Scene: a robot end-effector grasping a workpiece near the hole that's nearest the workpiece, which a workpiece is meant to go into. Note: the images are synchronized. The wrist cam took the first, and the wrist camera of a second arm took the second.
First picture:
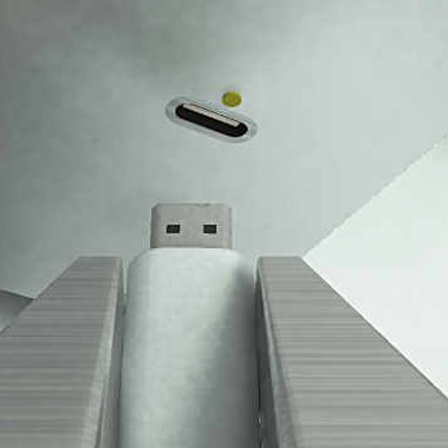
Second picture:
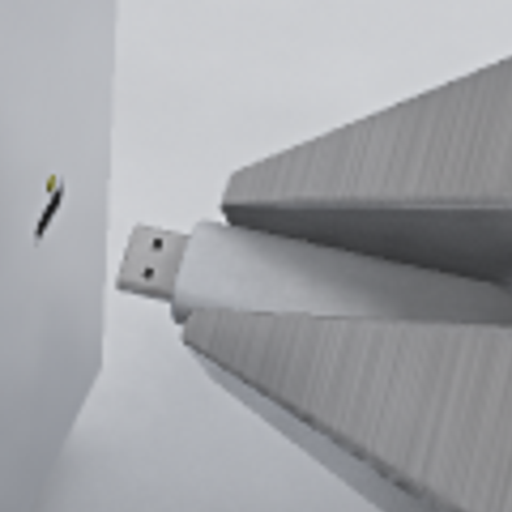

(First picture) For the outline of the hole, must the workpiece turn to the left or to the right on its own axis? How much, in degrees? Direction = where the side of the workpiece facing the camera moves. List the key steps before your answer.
Across its tip, its midline runs from (152, 208) to (231, 209)
Matched to the hole, that would run from (156, 197) to (226, 220)
So it's rolled about 29° to the left
Answer: Right, 29 degrees
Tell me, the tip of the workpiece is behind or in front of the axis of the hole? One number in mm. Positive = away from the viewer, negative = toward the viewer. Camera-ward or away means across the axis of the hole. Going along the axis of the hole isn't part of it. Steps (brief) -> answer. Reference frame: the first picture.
The first picture: tip at (191, 209), hole at (211, 120)
The second picture: tip at (126, 256), hole at (49, 212)
Let g be the gap along the axis, d the offset away from the first picture's camera, and s the offset to the right in the first picture
s ≈ -2.0 mm
In the first picture it looks 9.2 mm out along the axis: 0.76 g + 0.65 d + 0.01 s = 9.2
In the second picture it looks 9.7 mm out along the axis: 0.97 g + 0.24 d + 0.09 s = 9.7
Solving: g = 9.4 mm, d = 3.2 mm
Answer: 3.2
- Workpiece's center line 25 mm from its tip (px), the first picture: (188, 443)
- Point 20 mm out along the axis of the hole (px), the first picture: (211, 282)
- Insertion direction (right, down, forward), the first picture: [0.02, -0.75, 0.66]
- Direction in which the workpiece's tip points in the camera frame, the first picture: [0.01, -0.75, 0.66]
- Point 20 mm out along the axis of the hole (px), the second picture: (218, 251)
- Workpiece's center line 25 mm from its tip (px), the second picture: (343, 307)
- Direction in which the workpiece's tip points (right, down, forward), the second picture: [-0.91, -0.22, 0.35]
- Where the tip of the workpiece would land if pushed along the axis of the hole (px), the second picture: (48, 238)
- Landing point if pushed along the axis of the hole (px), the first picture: (193, 138)
